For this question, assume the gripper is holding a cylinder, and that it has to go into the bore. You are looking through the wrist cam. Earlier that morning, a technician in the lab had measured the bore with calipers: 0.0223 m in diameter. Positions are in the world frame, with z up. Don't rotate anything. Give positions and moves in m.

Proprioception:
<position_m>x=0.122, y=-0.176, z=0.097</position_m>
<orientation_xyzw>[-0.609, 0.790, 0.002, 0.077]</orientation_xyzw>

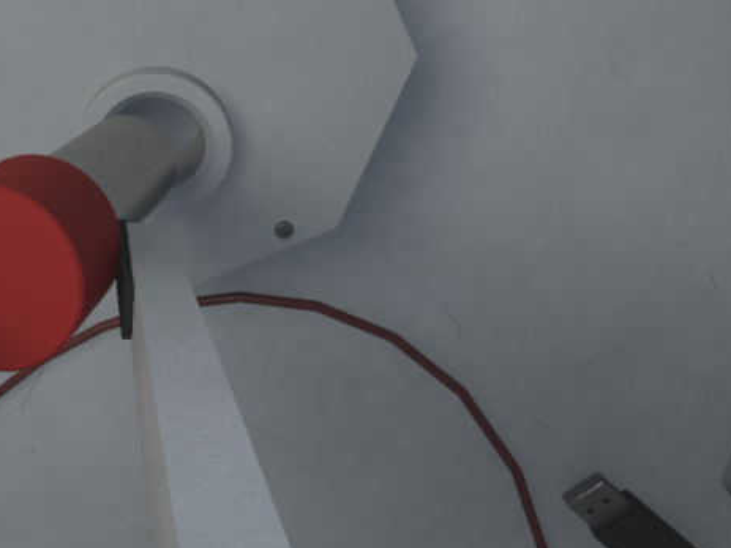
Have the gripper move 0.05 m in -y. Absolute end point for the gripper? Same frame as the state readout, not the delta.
x=0.122, y=-0.226, z=0.097
